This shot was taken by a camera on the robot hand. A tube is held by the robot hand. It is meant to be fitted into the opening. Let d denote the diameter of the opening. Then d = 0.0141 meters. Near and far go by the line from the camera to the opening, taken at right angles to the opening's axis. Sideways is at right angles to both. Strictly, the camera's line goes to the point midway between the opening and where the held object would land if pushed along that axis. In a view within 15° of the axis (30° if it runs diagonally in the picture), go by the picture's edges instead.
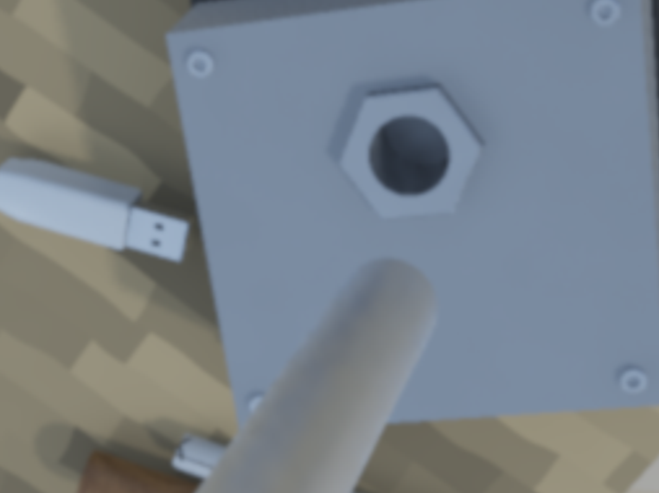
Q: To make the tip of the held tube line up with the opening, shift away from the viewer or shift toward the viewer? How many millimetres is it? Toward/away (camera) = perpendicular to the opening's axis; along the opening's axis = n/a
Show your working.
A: Tip at [387, 308], opening at [408, 156]
Gap along the axis ≈ 83.0 mm
Pushed straight in, it lands at [471, 122]
Its miss has a component of 57.6 px toward the viewer
Scale that way ≈ 5.83 px/mm
Offset = 57.6 / 5.83 = 9.9 mm
=> Away, 9.9 mm

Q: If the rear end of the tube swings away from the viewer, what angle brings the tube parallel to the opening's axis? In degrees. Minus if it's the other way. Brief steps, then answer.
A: If it were straight, the tube would be seen about 24° from end-on
It's seen about 18° from end-on
Its rear end leans 24 - 18 = 6° toward the viewer, so its tip points away from the viewer
=> 6

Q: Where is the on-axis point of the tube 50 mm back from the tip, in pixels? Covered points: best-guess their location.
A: [315, 428]

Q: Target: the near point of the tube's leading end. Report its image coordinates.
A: [409, 263]

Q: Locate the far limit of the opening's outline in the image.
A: [391, 192]

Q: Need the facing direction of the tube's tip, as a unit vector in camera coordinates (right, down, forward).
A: [0.26, -0.43, 0.87]

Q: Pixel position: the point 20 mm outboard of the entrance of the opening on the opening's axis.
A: [389, 194]
